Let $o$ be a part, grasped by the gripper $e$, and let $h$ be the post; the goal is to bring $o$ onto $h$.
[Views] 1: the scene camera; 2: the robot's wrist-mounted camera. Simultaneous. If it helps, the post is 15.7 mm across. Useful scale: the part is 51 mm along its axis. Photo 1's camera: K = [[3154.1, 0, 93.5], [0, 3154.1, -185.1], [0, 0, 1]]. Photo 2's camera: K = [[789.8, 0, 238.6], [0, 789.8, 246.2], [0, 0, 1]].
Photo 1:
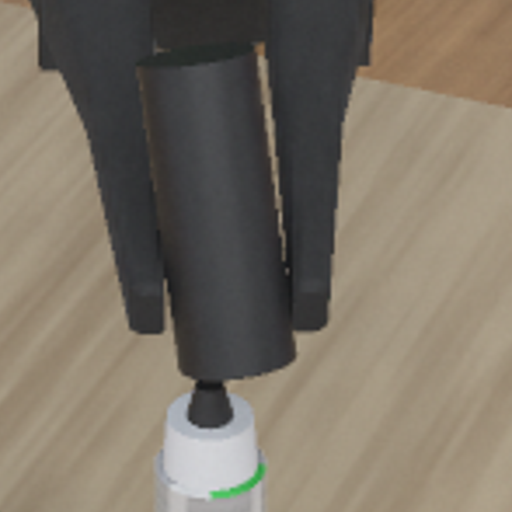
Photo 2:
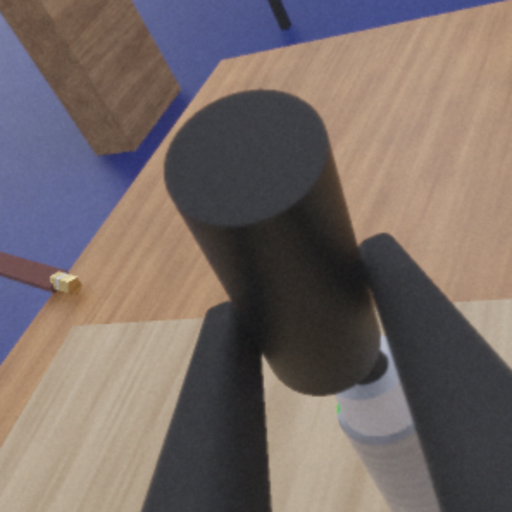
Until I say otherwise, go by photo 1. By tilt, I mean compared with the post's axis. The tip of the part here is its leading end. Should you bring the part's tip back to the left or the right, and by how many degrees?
The left, 7°

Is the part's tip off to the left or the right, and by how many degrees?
The right, 7°

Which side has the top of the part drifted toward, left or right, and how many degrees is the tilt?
Left, 7°

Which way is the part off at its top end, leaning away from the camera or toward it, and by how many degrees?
Away from the camera, 19°

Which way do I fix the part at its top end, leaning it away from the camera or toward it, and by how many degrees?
Toward the camera, 19°

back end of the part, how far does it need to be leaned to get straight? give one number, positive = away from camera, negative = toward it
-19°

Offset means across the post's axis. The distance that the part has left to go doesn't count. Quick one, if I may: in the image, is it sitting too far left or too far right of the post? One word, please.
right

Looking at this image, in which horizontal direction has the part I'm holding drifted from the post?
To the right.
